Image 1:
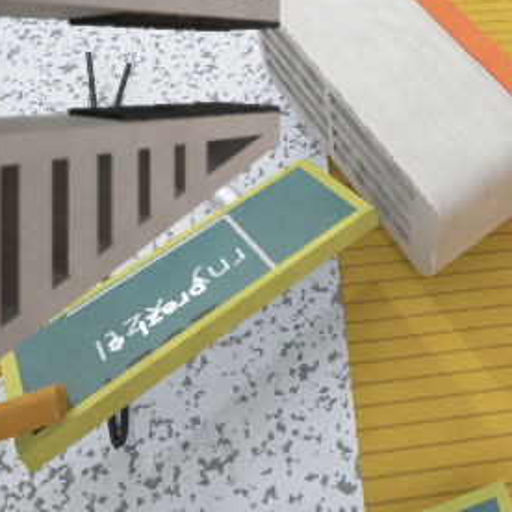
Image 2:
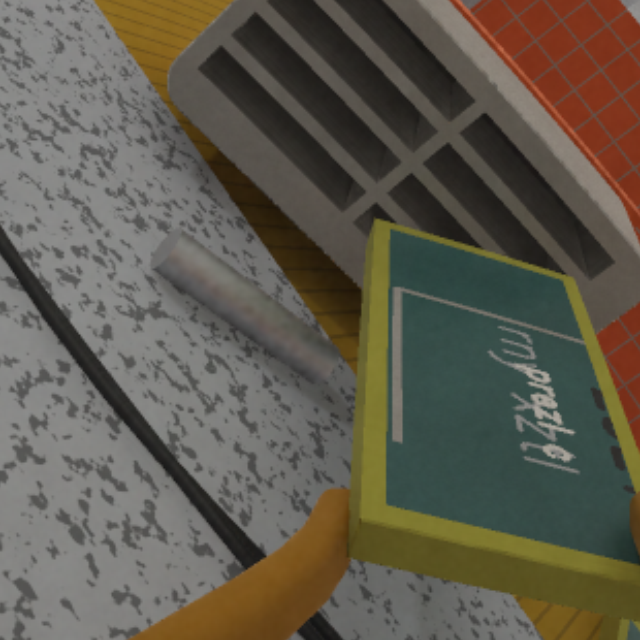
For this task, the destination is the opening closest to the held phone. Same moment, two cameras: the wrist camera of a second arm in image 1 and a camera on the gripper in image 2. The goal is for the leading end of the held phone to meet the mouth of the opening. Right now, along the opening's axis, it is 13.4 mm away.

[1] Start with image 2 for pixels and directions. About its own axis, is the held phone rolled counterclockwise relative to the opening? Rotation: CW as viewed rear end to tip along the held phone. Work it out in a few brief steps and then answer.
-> Across its tip, its midline runs from x=370, y=231 to x=568, y=290
Matched to the opening, that would run from x=400, y=187 to x=536, y=329
So it's rolled about 30° counterclockwise
=> yes
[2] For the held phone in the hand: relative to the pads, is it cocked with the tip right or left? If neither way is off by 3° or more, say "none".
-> left
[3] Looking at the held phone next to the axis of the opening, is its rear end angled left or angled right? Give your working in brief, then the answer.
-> Tip at x=471, y=260
50 mm back along its center line: x=486, y=347
If it were straight, that would be at x=472, y=346
The difference has a component of 13.9 px right
At about 4.59 px/mm, that's 13.9 / 4.59 = 3.0 mm
Its rear end leans asin(3.0 / 50) = 3° that way, so its tip points left
=> right
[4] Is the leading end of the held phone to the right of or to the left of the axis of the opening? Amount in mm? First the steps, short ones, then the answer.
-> Tip at x=471, y=260, opening at x=467, y=255
Gap along the axis ≈ 13.4 mm
Pushed straight in, it lands at x=471, y=242
Its miss has a component of 3.9 px right
Scale that way ≈ 3.66 px/mm
Offset = 3.9 / 3.66 = 1.1 mm
=> right, 1.1 mm
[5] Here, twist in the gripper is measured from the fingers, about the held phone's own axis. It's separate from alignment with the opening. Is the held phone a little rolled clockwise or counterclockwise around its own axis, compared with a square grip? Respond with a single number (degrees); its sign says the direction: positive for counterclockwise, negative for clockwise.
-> -20
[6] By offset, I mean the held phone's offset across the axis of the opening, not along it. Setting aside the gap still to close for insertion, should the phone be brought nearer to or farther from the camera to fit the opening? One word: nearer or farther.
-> farther
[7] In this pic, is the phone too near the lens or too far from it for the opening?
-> Too near
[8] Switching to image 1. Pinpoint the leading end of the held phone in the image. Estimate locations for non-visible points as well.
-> x=339, y=187
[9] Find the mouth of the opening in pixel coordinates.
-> x=369, y=177
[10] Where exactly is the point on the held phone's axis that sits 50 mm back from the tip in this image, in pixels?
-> x=229, y=260
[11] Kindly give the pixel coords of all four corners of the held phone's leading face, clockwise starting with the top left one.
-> x=304, y=156, x=374, y=206, x=380, y=222, x=310, y=171
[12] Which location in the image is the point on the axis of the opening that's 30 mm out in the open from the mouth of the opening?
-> x=307, y=217
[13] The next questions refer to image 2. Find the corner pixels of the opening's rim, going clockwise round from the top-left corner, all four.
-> x=386, y=193, x=411, y=172, x=544, y=315, x=519, y=333
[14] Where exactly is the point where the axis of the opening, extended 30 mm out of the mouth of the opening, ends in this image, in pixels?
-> x=467, y=299
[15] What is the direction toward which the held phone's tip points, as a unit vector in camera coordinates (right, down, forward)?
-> [-0.08, -0.59, 0.80]
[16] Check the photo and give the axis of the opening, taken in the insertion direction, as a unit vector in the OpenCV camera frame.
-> [-0.02, -0.59, 0.81]
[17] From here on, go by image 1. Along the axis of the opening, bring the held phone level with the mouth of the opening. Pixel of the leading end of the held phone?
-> x=366, y=170
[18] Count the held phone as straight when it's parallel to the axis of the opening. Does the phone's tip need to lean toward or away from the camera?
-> It needs to lean toward the camera.
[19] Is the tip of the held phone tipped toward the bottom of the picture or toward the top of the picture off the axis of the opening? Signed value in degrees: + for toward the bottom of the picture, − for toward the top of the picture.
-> -1
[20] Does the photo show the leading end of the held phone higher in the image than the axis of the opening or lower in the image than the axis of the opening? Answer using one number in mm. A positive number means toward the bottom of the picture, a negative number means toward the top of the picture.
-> -3.4
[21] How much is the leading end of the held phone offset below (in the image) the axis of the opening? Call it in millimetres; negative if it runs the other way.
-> -3.4
